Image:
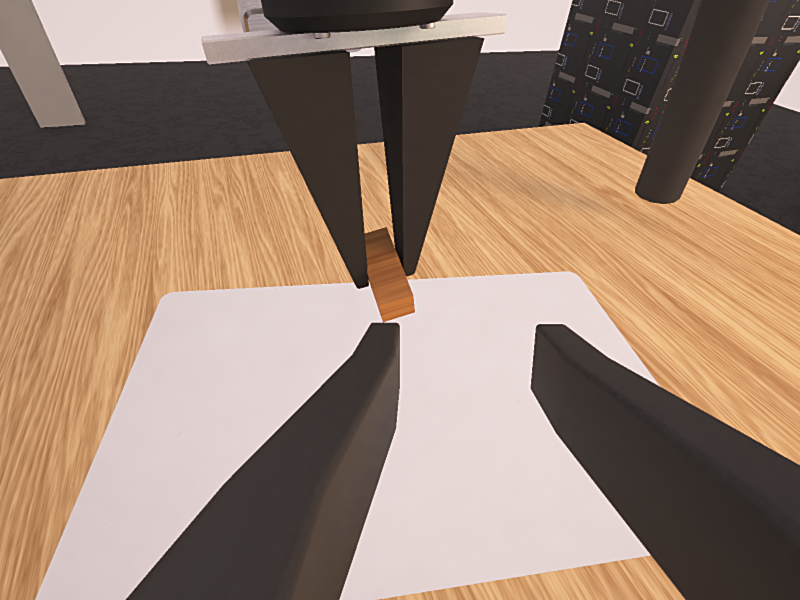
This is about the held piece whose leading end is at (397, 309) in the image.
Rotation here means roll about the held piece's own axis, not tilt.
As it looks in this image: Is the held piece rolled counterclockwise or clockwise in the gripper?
counterclockwise
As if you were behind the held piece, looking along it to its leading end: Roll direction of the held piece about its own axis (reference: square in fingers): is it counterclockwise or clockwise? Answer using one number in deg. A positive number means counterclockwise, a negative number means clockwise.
-10
